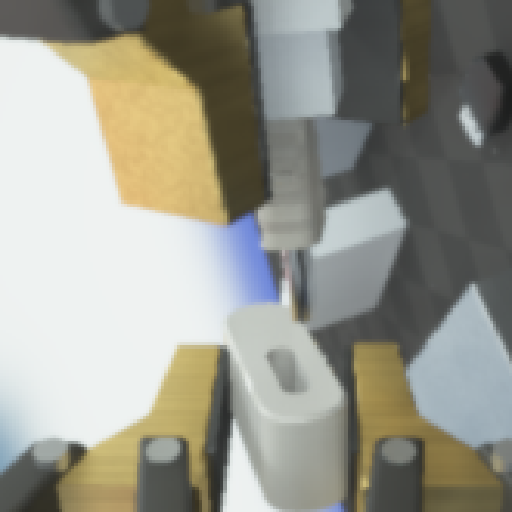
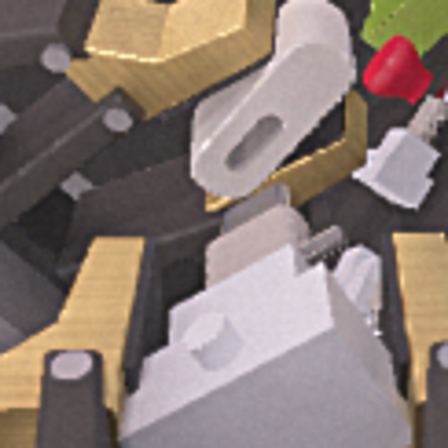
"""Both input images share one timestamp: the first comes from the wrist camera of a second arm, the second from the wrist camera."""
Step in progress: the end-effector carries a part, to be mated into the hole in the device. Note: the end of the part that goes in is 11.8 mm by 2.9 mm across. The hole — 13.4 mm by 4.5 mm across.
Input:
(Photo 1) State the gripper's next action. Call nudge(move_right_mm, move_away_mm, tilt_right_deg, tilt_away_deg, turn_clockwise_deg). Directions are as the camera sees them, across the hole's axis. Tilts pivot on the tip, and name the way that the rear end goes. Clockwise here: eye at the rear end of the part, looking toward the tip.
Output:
nudge(-2.8, 2.1, 4, -5, -21)
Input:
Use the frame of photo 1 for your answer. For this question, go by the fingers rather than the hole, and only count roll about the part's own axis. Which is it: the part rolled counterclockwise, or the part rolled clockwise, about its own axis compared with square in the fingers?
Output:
counterclockwise
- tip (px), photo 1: (304, 306)
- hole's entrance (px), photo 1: (288, 369)
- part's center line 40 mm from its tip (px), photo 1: (270, 23)
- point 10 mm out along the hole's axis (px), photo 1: (284, 309)
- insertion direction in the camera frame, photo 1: [0.03, 0.93, 0.36]
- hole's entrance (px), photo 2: (253, 144)
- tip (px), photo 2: (255, 203)
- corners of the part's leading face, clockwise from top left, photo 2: (221, 213), (280, 180), (289, 192), (230, 225)
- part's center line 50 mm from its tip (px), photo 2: (269, 427)
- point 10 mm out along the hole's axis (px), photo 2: (254, 179)
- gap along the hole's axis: 12 mm
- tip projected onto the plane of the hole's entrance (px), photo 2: (254, 161)
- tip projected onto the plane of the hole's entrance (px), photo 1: (307, 375)
